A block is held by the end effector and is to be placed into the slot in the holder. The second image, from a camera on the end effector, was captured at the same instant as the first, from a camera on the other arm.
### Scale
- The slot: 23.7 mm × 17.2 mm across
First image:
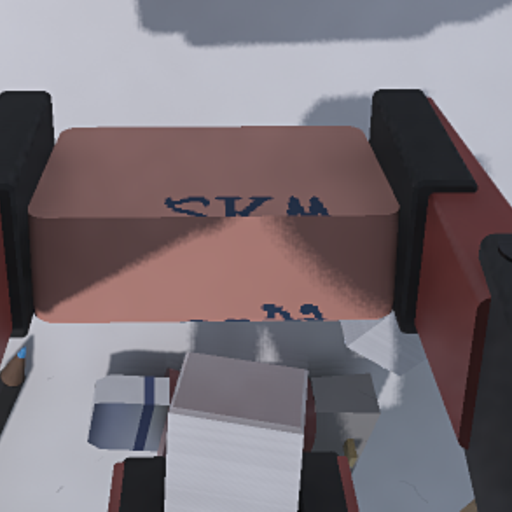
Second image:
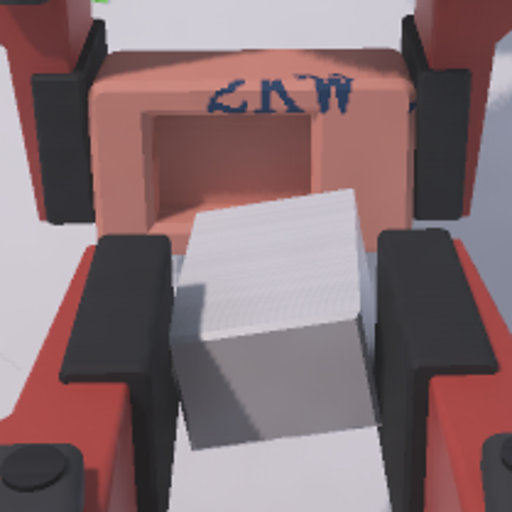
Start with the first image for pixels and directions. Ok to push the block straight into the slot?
Not yet. Swing the block's back end 3 degrees right, pivoting on its tip. Roll it 10 degrees clockwise, as seen from its back end. Shift the block 7.4 mm left. Then guide it straight in.

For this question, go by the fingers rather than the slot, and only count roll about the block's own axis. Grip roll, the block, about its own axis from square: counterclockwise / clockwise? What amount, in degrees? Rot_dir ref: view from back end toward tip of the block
Counterclockwise, 10 degrees

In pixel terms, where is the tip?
(241, 387)

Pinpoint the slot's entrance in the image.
(192, 265)

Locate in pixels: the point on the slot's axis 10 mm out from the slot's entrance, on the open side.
(193, 324)

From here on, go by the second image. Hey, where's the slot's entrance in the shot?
(232, 172)

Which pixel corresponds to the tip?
(284, 246)

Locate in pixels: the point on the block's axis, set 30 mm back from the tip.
(274, 380)

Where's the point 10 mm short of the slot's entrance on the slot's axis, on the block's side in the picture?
(230, 201)

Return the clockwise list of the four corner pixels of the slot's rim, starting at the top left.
(149, 118), (313, 117), (313, 224), (154, 226)

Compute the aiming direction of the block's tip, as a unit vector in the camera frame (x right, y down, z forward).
[0.04, -0.30, 0.95]

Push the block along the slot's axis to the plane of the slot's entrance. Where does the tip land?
(283, 177)

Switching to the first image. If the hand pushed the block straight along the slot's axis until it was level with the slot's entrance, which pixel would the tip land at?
(242, 261)

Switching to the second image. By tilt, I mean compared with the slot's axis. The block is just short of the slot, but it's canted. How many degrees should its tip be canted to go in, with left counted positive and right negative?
+3°

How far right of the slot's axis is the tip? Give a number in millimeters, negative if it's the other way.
7.5
